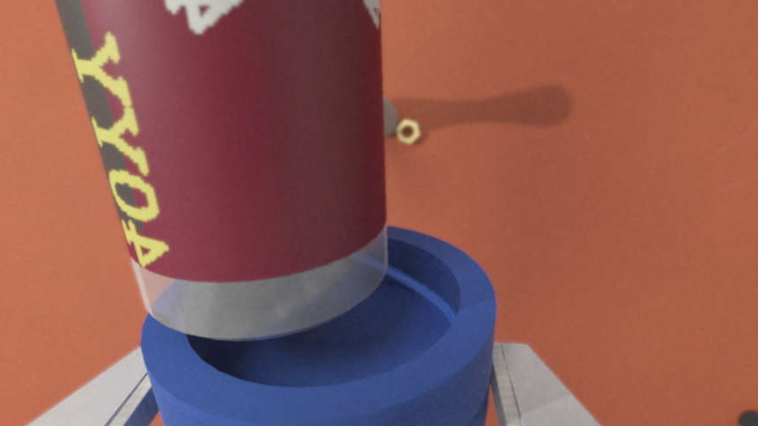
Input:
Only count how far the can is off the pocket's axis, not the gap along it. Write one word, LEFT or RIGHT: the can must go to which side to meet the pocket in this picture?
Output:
RIGHT
